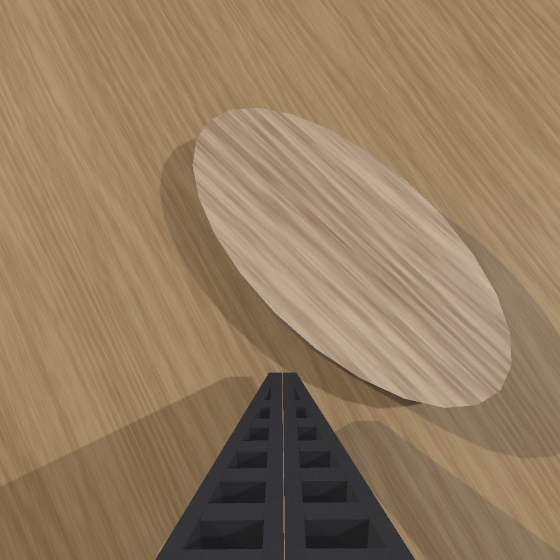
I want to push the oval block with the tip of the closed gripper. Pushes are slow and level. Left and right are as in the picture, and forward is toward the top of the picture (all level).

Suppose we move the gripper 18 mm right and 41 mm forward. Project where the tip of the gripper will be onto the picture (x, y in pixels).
(335, 263)

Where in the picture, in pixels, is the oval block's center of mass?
(338, 251)

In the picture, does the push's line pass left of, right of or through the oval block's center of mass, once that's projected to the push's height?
Through it

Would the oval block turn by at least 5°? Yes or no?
No
